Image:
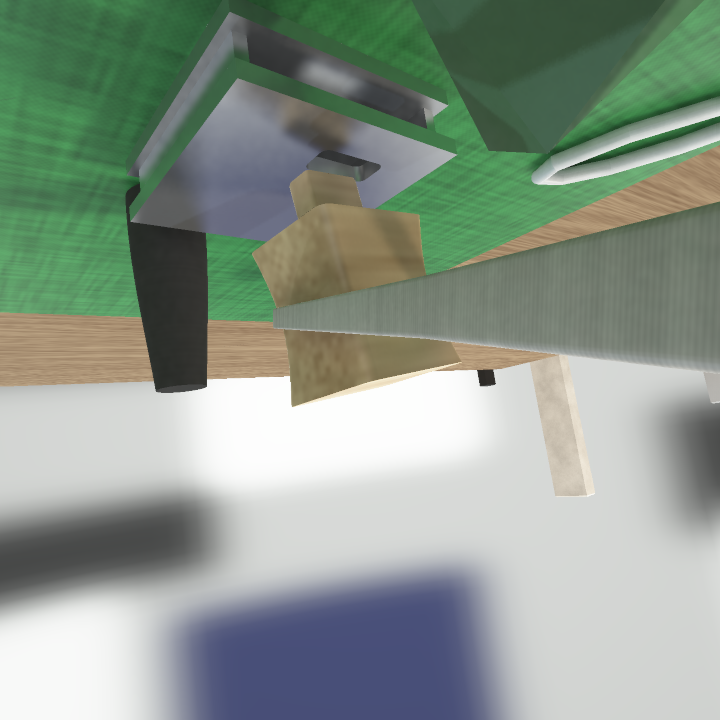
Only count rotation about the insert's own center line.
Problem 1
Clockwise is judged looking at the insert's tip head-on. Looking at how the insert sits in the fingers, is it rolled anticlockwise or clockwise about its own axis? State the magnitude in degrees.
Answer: 13° anticlockwise
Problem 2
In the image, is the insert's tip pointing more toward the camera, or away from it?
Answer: away
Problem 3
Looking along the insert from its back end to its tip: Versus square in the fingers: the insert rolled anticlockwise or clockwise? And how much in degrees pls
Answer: 13° clockwise
